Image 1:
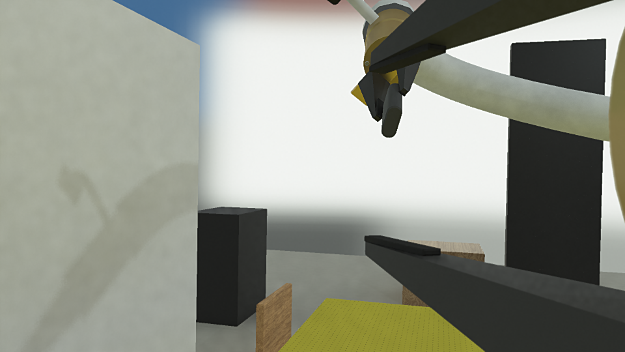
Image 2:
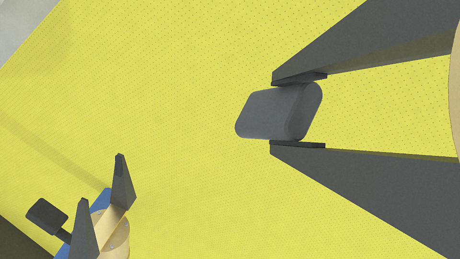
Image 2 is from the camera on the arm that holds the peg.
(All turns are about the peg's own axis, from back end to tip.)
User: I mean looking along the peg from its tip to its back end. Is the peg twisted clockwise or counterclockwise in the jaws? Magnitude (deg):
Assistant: counterclockwise, 28 degrees

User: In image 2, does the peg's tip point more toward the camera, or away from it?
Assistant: away
